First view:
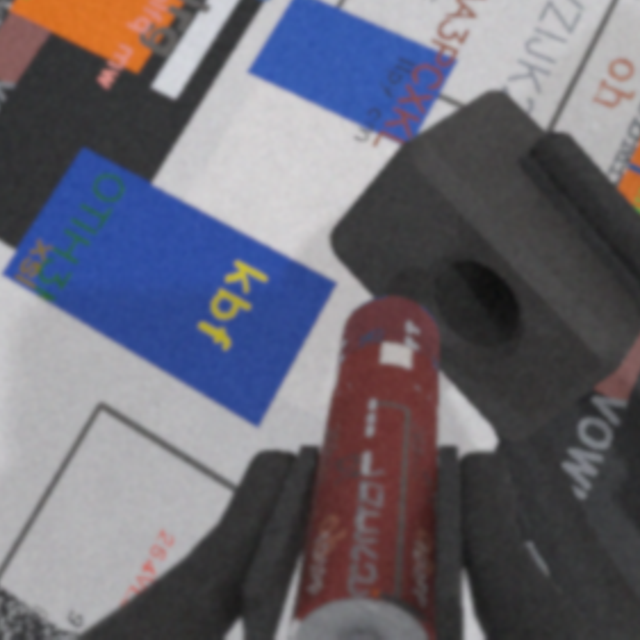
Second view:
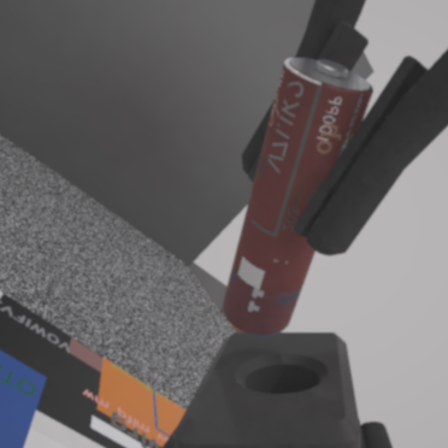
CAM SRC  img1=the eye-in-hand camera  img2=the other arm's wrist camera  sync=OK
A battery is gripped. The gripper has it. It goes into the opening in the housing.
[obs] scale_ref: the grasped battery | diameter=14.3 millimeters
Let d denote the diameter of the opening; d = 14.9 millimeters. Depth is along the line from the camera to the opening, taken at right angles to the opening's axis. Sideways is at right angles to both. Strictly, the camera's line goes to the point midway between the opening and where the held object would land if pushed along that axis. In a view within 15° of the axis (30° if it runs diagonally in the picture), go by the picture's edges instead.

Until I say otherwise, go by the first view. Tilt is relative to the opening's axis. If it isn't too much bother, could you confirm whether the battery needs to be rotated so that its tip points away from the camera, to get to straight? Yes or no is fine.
No

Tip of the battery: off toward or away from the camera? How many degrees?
Away, 18.1°

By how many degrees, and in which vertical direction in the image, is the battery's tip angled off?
23.5° up

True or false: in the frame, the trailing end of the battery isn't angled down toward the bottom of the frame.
False

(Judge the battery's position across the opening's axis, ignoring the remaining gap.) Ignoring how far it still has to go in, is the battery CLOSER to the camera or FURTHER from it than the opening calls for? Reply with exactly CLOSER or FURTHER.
FURTHER

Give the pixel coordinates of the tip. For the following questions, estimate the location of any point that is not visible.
(391, 336)

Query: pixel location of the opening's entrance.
(470, 309)

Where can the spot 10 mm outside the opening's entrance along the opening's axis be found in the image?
(437, 342)

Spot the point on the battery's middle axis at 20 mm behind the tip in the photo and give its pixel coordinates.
(382, 430)

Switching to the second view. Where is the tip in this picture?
(256, 311)

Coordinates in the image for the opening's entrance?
(282, 371)

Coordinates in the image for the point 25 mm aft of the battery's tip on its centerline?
(288, 209)

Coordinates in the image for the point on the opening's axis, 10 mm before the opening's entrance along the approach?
(281, 322)

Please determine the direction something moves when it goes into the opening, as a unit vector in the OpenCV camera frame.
[0.00, 0.99, 0.13]

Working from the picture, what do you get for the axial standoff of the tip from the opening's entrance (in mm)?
10.7

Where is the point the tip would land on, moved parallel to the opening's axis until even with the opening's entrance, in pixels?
(257, 360)

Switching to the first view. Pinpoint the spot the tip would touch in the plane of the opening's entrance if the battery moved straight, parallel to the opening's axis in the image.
(427, 302)

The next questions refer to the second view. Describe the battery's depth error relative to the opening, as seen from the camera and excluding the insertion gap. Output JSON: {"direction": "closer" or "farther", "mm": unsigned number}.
{"direction": "farther", "mm": 5.8}

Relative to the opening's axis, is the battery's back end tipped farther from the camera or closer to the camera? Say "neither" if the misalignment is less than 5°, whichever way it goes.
closer
